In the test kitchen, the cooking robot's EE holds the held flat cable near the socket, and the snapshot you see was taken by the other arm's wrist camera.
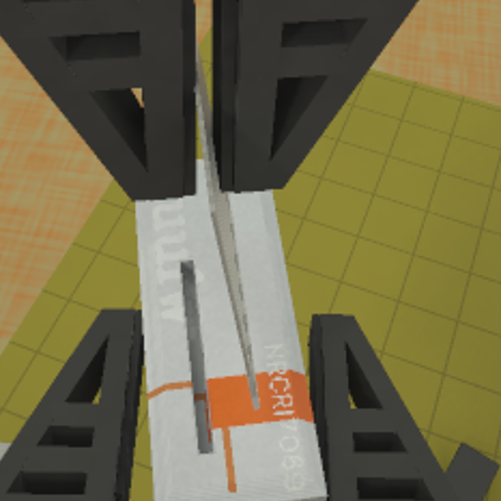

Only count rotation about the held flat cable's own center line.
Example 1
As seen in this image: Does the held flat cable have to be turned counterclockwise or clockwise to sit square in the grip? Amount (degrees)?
0 deg
